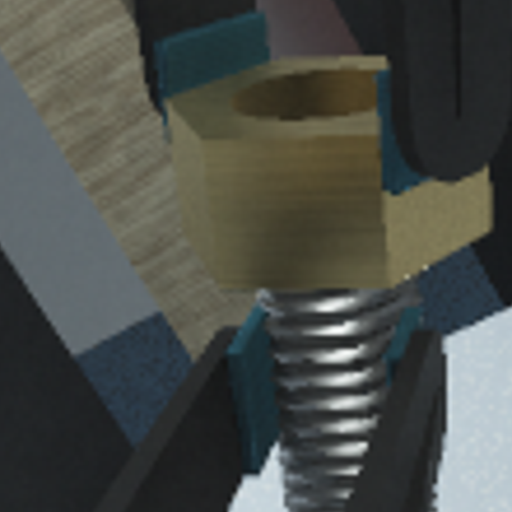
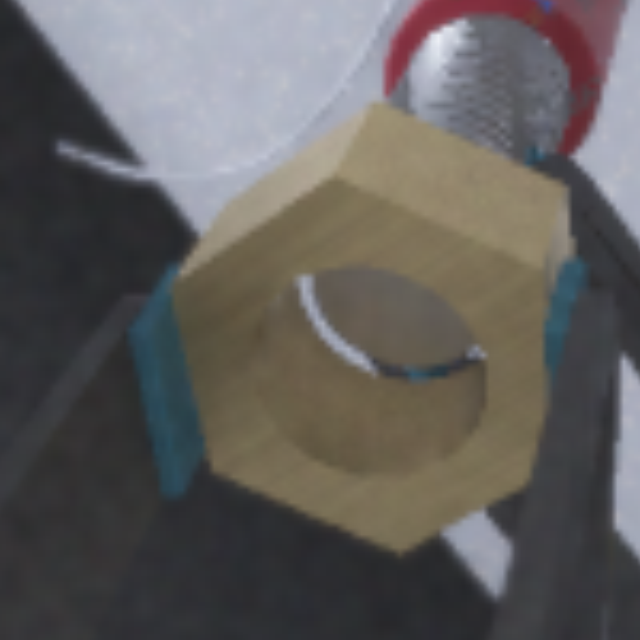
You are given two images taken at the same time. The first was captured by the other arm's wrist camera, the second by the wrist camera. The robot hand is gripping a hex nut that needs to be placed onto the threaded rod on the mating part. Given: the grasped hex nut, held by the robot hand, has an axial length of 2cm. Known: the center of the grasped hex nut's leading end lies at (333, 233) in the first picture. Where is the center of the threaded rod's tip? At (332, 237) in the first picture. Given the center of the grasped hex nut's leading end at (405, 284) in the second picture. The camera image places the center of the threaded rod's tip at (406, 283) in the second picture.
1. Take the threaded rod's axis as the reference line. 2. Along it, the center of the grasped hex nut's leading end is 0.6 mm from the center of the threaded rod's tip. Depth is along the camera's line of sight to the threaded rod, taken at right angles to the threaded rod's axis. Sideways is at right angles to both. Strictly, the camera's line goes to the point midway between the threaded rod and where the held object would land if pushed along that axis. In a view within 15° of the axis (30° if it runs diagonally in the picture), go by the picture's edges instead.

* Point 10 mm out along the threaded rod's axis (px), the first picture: (326, 169)
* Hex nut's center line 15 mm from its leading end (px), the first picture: (324, 130)
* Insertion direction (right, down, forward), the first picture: [0.02, 0.88, 0.47]
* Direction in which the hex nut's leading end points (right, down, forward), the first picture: [0.02, 0.88, 0.47]
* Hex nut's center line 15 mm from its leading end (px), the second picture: (378, 349)
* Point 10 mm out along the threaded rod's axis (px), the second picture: (388, 325)
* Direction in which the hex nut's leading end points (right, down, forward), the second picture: [0.08, -0.47, 0.88]
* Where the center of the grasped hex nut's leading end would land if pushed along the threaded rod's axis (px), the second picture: (406, 281)
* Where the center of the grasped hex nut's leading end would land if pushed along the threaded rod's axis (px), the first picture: (334, 236)
